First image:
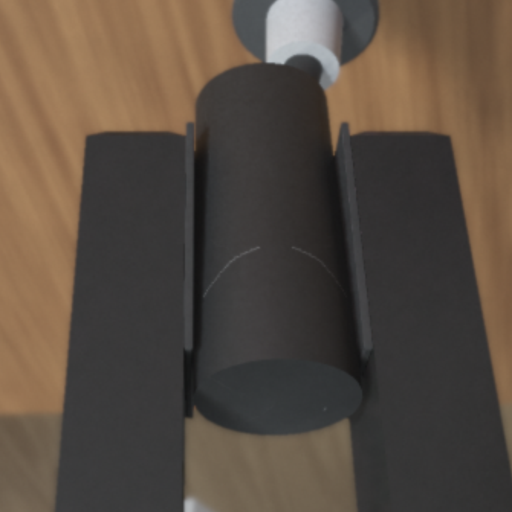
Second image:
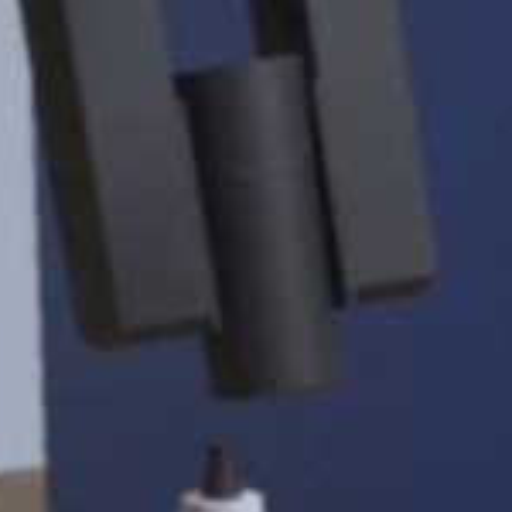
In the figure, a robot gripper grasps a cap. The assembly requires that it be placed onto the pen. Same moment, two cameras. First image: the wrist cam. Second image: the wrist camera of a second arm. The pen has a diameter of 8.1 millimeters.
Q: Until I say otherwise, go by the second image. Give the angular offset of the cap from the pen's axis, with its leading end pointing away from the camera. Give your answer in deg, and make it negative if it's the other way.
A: -2.0
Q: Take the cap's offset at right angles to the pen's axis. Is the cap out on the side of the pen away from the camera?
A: No
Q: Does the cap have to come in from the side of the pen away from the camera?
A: No
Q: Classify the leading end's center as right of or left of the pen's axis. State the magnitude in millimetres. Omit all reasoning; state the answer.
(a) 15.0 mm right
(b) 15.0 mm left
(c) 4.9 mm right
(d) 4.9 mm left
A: c
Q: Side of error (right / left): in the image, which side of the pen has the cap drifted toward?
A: Right
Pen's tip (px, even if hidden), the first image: [301, 103]
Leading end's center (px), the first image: [261, 106]
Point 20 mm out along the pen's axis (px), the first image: [294, 267]
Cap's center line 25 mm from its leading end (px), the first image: [275, 355]
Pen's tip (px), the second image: [220, 441]
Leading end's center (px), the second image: [274, 389]
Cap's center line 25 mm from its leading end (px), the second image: [236, 105]
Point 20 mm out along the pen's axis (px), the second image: [217, 219]
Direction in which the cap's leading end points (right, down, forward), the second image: [0.15, 0.95, 0.26]
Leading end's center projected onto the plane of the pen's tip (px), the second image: [274, 445]
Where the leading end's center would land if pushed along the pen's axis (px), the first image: [264, 69]
